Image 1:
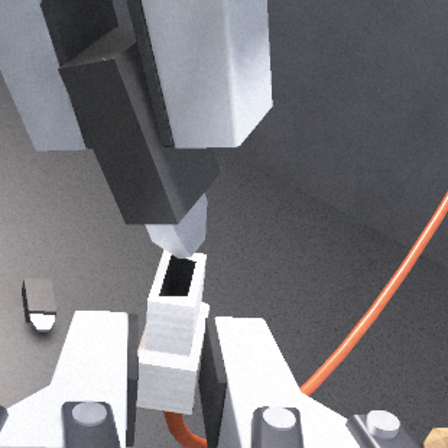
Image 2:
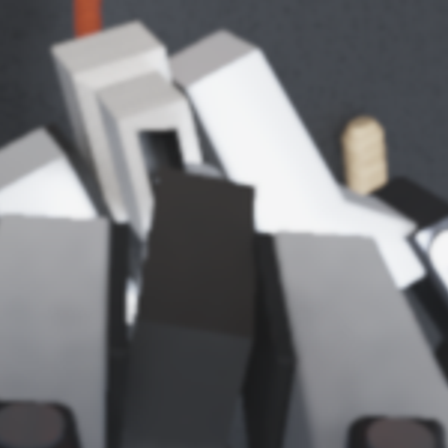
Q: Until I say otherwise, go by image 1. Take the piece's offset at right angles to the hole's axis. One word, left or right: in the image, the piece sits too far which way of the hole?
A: right
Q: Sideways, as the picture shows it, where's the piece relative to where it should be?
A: Too far right
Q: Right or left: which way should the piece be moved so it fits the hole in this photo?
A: left
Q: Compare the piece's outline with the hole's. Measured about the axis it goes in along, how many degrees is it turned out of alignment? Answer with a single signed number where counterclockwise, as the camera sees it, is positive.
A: -21 degrees
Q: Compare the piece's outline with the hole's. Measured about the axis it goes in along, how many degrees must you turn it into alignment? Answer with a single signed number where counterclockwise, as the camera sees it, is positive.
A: +21 degrees
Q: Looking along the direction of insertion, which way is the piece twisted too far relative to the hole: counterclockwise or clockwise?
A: clockwise
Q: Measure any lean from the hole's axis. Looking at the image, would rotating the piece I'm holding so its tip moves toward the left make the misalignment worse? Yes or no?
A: No
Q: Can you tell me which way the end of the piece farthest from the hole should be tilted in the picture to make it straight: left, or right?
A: Right
